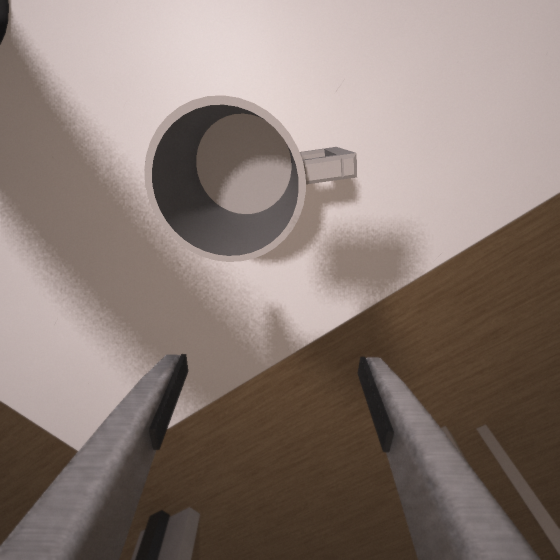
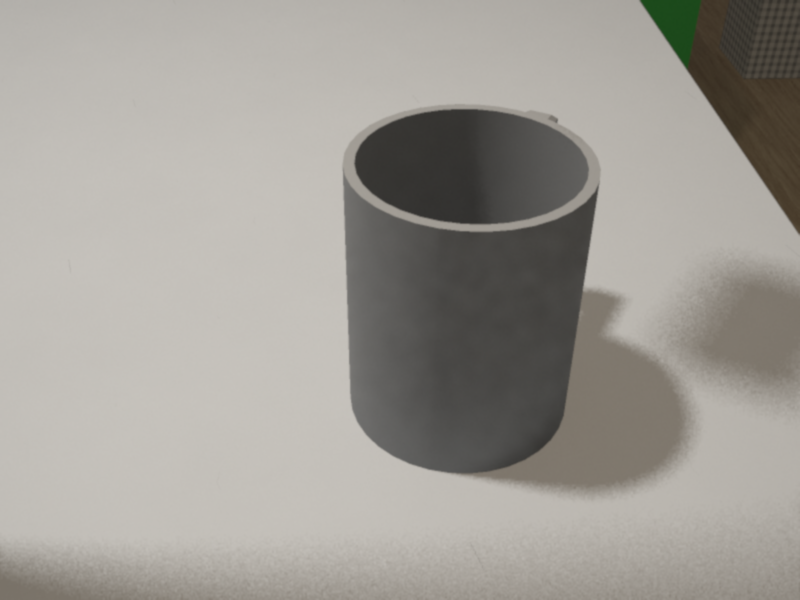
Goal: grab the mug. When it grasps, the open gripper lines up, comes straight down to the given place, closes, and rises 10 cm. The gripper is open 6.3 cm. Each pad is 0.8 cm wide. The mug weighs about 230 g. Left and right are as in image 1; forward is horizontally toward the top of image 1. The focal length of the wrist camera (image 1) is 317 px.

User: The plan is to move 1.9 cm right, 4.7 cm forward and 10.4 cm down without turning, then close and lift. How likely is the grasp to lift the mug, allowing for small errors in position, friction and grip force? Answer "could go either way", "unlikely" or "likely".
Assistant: likely

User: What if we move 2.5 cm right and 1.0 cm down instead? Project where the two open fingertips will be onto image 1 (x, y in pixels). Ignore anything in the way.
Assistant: (257, 344) and (415, 346)

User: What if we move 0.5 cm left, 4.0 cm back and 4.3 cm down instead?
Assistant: (207, 367) and (323, 369)

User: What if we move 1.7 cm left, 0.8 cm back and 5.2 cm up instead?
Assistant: (60, 538) and (333, 540)

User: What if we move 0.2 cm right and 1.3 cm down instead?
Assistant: (199, 340) and (354, 342)
